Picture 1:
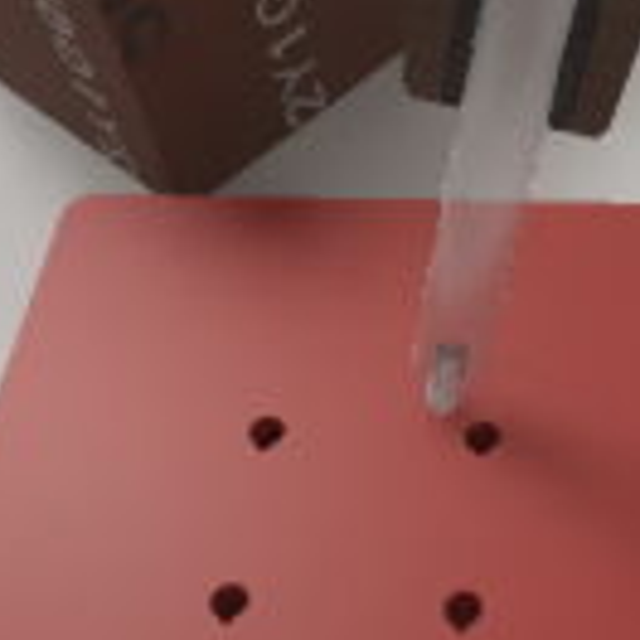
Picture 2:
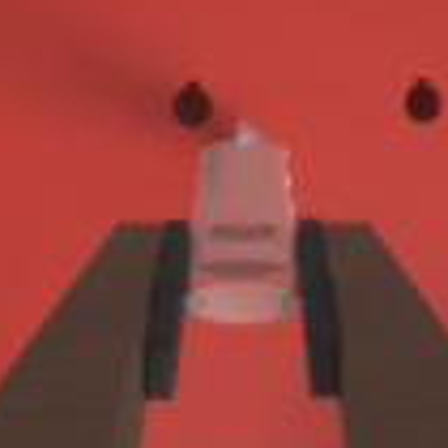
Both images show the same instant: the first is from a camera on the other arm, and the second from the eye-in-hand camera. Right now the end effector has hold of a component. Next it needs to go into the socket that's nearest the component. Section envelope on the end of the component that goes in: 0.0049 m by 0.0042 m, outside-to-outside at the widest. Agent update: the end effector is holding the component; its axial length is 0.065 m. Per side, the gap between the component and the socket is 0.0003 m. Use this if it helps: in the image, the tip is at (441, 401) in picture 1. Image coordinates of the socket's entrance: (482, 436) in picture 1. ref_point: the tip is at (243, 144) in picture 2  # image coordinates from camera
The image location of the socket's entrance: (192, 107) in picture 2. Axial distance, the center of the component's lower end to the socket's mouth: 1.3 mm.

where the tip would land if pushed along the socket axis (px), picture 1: (443, 407)
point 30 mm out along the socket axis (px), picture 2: (258, 87)

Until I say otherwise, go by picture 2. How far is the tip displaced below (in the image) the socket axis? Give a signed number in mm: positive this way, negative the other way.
4
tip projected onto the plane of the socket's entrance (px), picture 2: (241, 145)
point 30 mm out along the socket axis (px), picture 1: (456, 286)
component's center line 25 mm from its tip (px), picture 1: (475, 249)
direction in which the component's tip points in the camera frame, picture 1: [-0.24, 0.69, 0.68]

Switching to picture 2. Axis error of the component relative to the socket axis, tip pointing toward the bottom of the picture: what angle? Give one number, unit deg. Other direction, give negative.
-14

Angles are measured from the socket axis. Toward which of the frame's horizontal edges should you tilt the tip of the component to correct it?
Toward the bottom edge
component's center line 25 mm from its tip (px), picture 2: (243, 191)
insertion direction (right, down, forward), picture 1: [0.03, 0.54, 0.84]
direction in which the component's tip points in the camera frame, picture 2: [0.00, -0.23, 0.97]
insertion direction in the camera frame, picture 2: [-0.25, 0.00, 0.97]

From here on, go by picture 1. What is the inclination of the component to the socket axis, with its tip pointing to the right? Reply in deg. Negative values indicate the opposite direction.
-17
